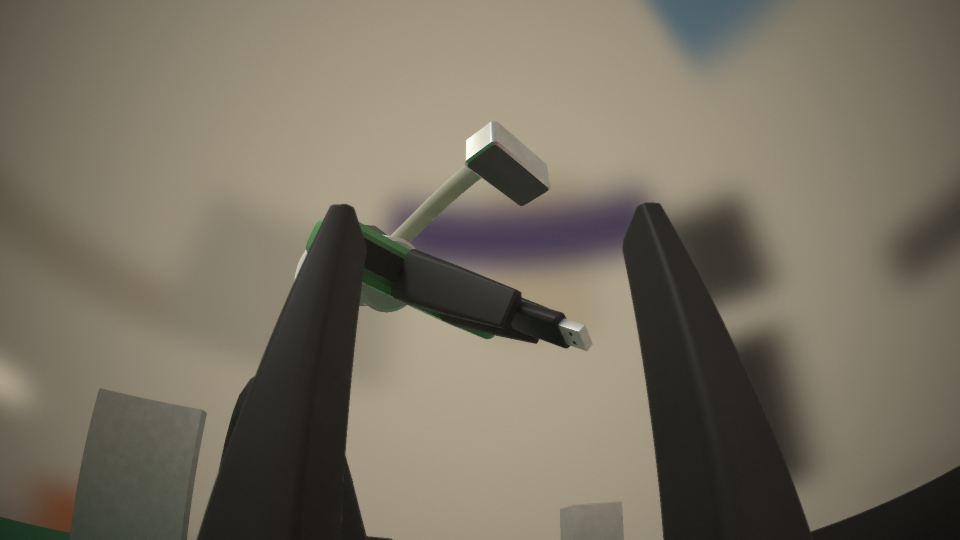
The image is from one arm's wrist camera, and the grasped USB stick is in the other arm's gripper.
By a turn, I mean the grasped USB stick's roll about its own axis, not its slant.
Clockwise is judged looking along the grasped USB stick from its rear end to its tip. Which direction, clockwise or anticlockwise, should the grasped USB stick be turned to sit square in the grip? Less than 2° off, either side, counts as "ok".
clockwise
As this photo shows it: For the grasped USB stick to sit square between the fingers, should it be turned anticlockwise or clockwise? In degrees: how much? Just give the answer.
28° anticlockwise
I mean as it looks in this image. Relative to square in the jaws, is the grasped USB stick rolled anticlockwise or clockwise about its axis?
clockwise
